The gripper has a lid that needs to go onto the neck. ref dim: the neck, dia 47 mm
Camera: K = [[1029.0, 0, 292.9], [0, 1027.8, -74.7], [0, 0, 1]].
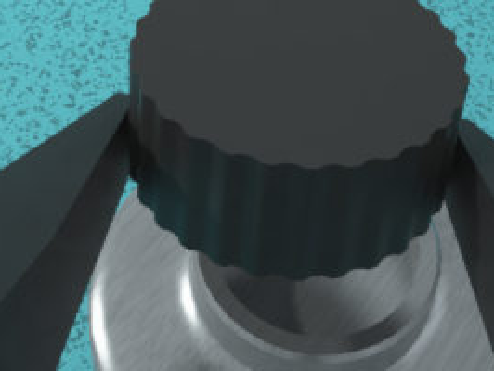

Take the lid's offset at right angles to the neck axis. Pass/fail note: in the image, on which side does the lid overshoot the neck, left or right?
Left

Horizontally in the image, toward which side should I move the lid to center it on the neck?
The right.

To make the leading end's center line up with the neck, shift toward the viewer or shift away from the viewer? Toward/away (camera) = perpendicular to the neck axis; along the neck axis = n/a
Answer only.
away

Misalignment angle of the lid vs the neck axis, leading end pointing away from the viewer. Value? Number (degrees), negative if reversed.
-10

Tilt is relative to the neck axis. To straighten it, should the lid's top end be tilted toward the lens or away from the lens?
Toward the lens, 10 degrees.

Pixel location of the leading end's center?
[288, 154]

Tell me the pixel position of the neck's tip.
[317, 240]

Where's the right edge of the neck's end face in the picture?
[437, 256]

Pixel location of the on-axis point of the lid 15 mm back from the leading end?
[296, 84]

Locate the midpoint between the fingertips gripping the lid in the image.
[289, 139]

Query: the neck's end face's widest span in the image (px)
241

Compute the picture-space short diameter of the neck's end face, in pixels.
208

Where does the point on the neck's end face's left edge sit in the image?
[198, 224]

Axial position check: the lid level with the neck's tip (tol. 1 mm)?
no

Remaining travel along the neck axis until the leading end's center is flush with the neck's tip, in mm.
28 mm

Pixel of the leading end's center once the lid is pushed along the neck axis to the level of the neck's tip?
[279, 248]

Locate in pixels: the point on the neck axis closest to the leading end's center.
[330, 146]

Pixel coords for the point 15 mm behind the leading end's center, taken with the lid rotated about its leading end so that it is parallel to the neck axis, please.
[294, 95]

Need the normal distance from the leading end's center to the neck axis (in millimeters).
7
